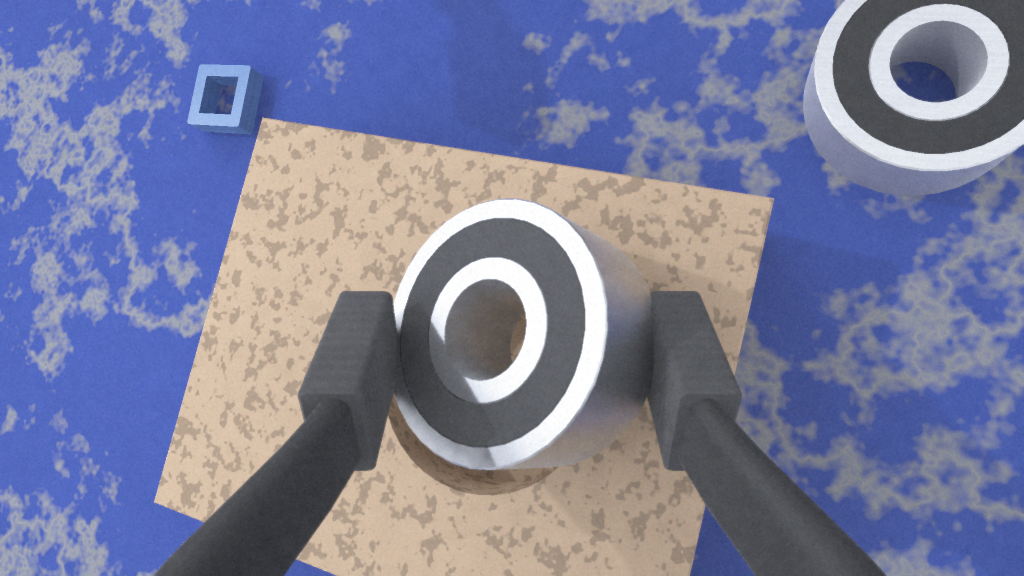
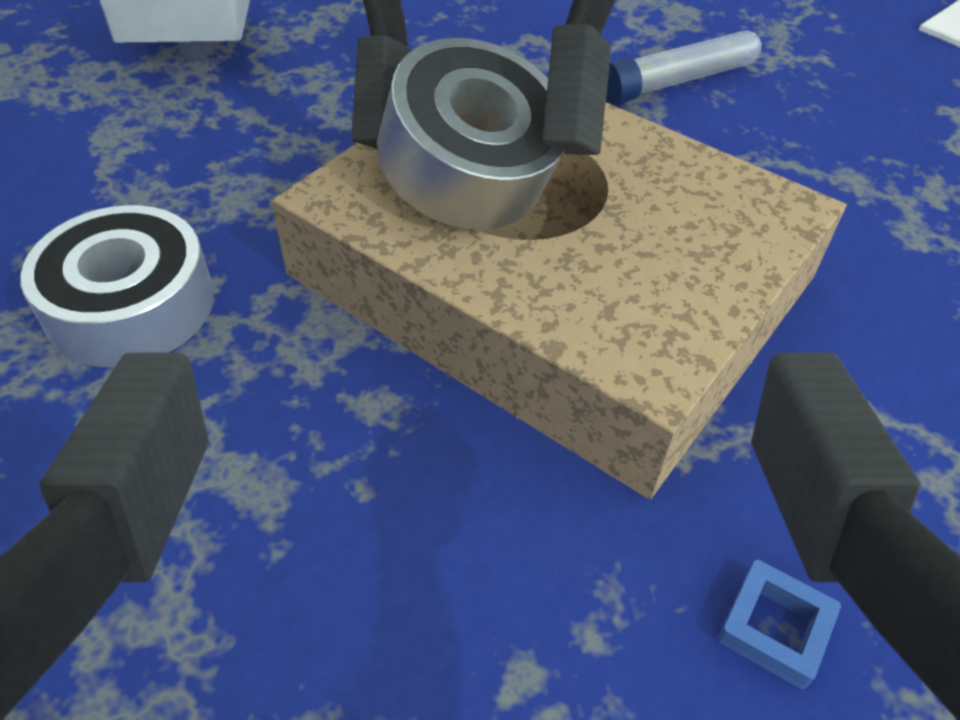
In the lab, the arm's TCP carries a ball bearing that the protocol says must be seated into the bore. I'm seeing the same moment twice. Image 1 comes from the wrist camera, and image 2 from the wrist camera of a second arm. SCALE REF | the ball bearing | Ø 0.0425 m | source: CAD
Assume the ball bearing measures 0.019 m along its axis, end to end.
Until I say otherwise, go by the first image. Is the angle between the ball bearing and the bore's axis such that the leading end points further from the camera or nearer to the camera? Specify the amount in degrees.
18.8° nearer
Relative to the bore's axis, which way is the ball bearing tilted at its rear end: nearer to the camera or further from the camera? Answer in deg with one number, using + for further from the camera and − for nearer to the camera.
18.8
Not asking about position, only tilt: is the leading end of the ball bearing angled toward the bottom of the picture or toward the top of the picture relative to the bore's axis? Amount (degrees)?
1.8° down
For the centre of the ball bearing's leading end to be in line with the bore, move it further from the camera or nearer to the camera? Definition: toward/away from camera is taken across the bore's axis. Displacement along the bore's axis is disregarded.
Further
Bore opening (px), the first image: x=484, y=380
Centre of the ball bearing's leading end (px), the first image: x=547, y=344
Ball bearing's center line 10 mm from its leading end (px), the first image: x=515, y=336
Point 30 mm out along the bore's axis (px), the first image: x=419, y=377
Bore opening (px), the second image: x=523, y=183
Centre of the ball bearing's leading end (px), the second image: x=462, y=159
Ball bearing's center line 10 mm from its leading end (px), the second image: x=473, y=131
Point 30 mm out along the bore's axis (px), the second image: x=531, y=76
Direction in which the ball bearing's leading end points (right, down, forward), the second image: [-0.28, 0.46, 0.84]
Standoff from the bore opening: 7.0 mm
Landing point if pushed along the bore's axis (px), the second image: x=462, y=182
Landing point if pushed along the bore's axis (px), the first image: x=555, y=346
